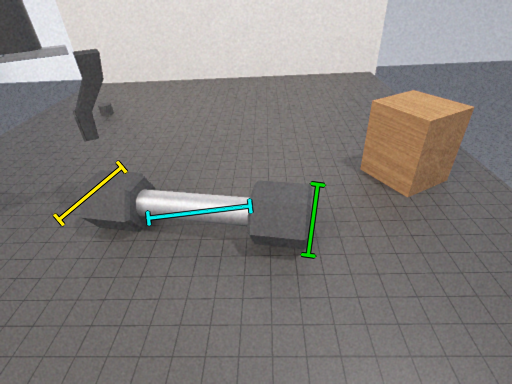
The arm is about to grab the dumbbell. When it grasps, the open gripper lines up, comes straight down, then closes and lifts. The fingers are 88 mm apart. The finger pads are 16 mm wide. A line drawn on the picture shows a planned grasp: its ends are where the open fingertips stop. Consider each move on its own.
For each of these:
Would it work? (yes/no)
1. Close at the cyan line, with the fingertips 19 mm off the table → no
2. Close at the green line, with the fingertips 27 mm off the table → no
